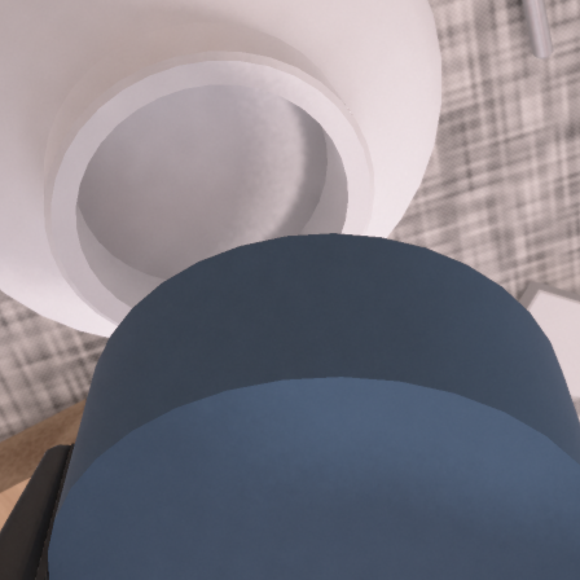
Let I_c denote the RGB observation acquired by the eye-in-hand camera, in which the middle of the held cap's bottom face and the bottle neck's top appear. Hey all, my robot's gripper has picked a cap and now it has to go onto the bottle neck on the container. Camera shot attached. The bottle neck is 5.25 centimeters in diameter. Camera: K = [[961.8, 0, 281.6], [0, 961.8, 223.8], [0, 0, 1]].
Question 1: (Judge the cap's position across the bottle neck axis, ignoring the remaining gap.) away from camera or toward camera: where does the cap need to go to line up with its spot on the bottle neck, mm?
toward camera, 5.8 mm
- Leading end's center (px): (326, 428)
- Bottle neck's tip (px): (215, 213)
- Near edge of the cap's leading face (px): (265, 238)
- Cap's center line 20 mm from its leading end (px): (330, 571)
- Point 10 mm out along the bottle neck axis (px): (225, 245)
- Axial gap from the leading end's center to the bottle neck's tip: 46.7 mm
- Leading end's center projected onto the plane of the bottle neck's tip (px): (254, 233)
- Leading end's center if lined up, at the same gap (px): (276, 407)
